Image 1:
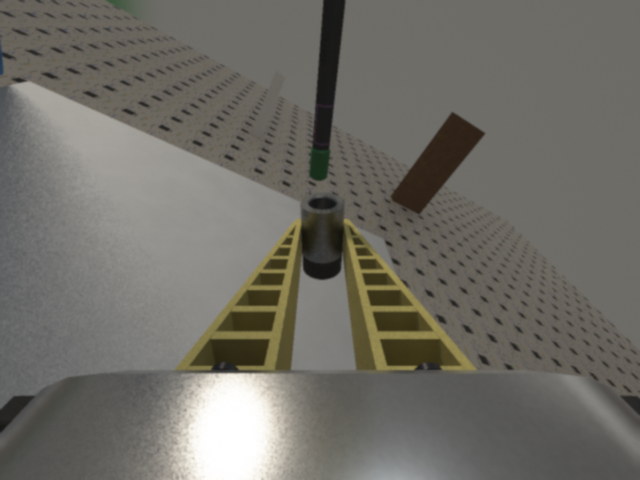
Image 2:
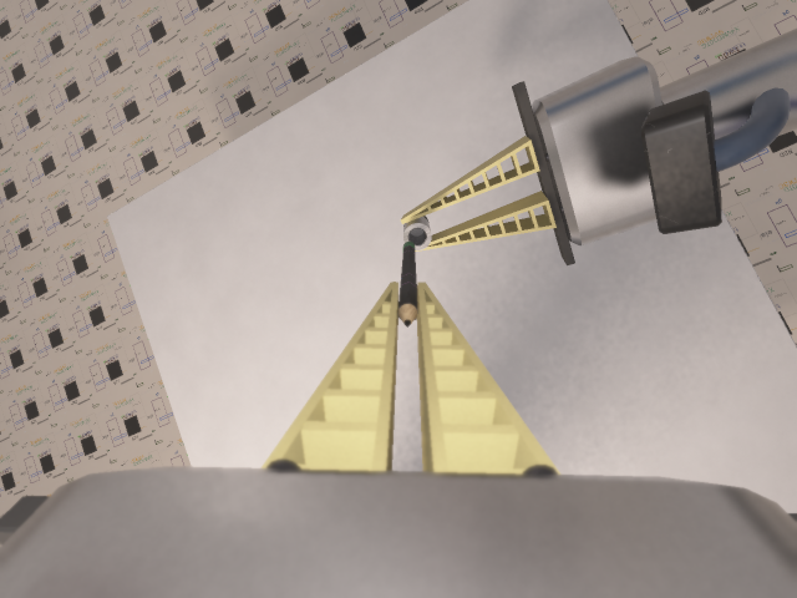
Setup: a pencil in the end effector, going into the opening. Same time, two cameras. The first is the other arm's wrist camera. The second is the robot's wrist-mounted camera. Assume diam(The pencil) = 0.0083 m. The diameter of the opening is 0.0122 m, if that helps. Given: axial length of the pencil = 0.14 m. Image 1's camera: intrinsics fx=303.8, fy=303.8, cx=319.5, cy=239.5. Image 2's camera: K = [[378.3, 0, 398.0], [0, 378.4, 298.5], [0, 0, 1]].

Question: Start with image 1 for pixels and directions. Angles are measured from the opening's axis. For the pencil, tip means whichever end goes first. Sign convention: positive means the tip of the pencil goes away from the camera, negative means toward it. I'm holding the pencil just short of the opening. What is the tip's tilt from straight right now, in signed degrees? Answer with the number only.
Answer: 2

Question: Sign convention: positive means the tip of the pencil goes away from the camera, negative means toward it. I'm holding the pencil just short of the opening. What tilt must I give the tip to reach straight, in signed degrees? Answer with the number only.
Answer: -2

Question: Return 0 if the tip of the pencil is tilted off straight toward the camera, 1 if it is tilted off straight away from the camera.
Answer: 1

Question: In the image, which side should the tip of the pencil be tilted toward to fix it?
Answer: Right

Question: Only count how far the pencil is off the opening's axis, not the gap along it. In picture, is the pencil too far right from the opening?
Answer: No

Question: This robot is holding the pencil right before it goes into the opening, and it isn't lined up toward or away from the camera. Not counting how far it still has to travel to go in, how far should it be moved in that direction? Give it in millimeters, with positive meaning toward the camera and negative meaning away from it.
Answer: +7 mm

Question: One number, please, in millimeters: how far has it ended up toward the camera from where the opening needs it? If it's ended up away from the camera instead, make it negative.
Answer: -7 mm

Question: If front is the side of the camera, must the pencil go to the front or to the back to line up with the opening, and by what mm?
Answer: To the front, 7 mm.
